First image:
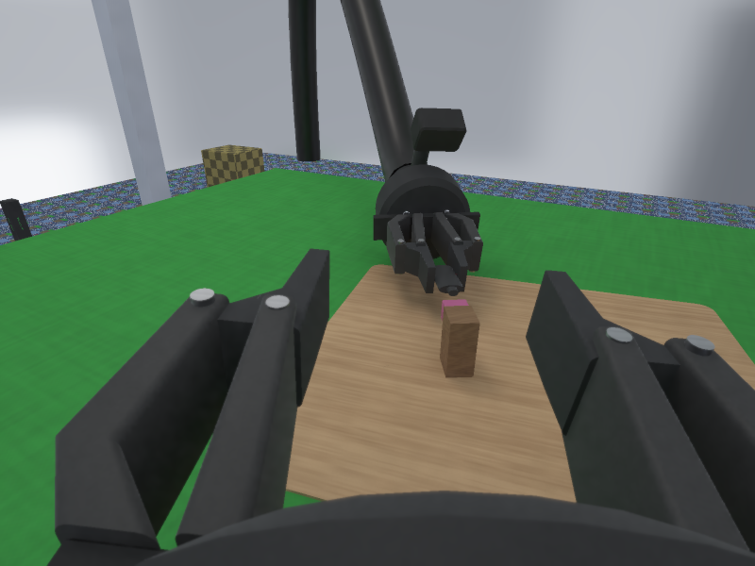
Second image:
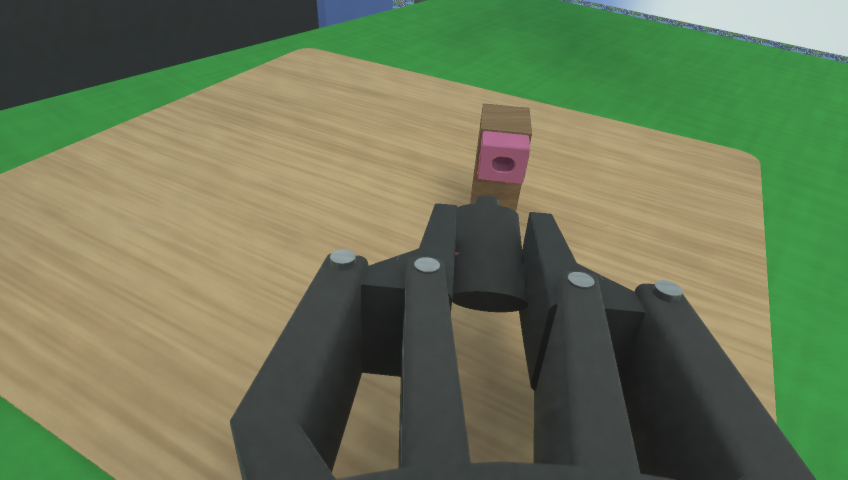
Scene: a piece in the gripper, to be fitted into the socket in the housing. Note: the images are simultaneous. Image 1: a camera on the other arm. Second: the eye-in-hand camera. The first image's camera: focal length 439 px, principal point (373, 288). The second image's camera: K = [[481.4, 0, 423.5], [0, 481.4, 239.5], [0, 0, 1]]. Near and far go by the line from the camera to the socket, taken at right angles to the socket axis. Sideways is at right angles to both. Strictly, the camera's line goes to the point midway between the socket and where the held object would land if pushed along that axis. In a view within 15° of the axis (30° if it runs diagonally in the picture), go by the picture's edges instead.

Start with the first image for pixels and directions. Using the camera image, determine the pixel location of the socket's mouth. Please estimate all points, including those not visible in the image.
(453, 308)
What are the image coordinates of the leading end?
(453, 293)
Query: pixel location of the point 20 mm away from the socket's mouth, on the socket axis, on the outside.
(446, 293)
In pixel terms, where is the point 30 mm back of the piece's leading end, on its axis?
(443, 273)
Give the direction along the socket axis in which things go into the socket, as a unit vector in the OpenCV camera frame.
[0.05, 0.45, -0.89]
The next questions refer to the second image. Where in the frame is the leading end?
(486, 201)
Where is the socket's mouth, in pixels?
(503, 165)
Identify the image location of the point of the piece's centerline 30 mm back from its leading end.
(488, 275)
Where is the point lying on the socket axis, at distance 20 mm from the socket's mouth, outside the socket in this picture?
(503, 201)
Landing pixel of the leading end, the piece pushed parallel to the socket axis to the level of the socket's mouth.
(488, 164)
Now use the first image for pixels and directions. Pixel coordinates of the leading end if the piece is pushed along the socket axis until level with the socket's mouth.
(460, 308)
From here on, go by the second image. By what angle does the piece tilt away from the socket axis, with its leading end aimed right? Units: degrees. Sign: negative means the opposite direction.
-2
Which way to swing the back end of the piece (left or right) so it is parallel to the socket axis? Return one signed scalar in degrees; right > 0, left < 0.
-2
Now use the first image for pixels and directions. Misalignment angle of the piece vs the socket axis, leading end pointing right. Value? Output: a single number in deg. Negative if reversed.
2
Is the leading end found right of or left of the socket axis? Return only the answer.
right
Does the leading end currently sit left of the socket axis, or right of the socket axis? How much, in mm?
right, 4 mm
